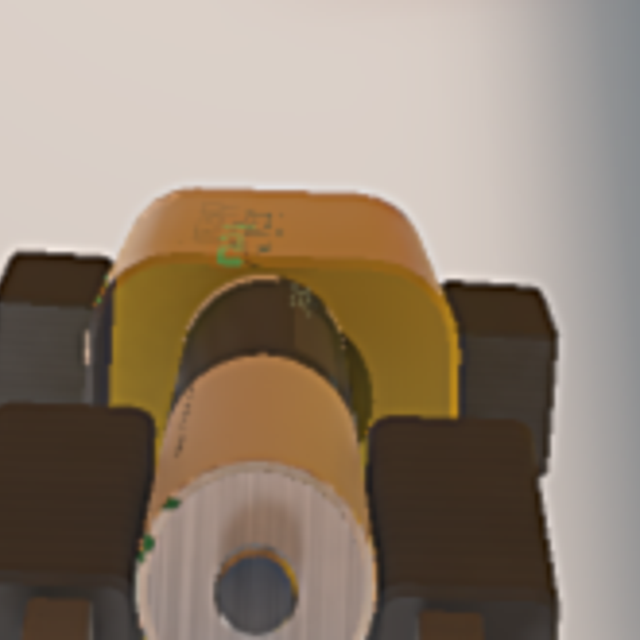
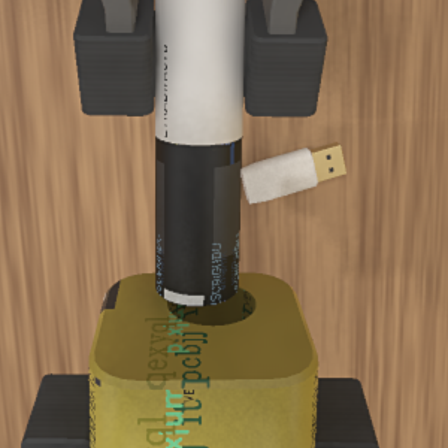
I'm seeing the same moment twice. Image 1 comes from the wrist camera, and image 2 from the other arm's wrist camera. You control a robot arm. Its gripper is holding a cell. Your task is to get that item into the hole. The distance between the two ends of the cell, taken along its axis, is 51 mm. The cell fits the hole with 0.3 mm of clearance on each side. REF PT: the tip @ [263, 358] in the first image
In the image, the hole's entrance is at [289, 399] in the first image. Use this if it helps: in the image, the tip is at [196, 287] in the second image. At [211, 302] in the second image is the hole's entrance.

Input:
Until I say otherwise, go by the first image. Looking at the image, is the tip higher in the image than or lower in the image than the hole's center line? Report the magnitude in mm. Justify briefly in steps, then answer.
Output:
Tip at [263, 358], hole at [289, 399]
Gap along the axis ≈ 0.9 mm
Pushed straight in, it lands at [264, 355]
Its miss has a component of 44.2 px up in the image
Scale that way ≈ 11.81 px/mm
Offset = 44.2 / 11.81 = 3.7 mm
Answer: Higher, 3.7 mm
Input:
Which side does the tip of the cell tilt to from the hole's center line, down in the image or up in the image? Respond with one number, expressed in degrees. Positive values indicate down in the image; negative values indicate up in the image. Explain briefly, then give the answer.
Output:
Tip at [263, 358]
50 mm back along its center line: [256, 586]
If it were straight, that would be at [254, 585]
The difference has a component of 1.4 px down in the image
At about 17.97 px/mm, that's 1.4 / 17.97 = 0.1 mm
Its tail end leans asin(0.1 / 50) = 0° that way
Answer: 0
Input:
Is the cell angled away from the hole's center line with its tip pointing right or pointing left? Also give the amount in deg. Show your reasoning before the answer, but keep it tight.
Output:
Tip at [263, 358]
50 mm back along its center line: [256, 586]
If it were straight, that would be at [254, 585]
The difference has a component of 1.4 px right
At about 16.94 px/mm, that's 1.4 / 16.94 = 0.1 mm
Its tail end leans asin(0.1 / 50) = 0° that way
Answer: 0 degrees
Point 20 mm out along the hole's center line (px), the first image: [290, 475]
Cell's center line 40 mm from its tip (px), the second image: [199, 54]
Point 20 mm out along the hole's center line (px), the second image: [213, 187]
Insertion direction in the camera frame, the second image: [-0.01, 0.98, 0.18]
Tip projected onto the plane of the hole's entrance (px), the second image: [196, 292]
